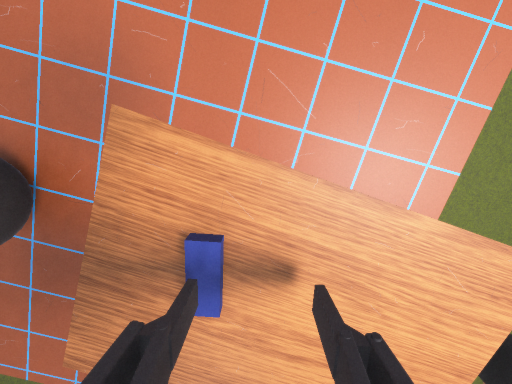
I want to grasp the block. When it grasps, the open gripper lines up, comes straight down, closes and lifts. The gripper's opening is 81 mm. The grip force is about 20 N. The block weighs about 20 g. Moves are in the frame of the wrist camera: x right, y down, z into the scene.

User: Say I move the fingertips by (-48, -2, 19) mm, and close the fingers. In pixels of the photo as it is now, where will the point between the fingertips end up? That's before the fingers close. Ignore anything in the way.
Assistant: (195, 280)

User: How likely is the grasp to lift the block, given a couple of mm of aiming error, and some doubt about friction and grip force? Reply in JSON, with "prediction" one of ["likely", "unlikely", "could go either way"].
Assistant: {"prediction": "likely"}

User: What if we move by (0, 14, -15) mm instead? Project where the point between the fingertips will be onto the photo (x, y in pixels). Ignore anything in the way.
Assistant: (255, 328)

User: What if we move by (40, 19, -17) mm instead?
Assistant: (319, 337)

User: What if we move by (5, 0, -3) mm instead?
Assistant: (262, 297)

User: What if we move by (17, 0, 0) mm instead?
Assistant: (279, 295)
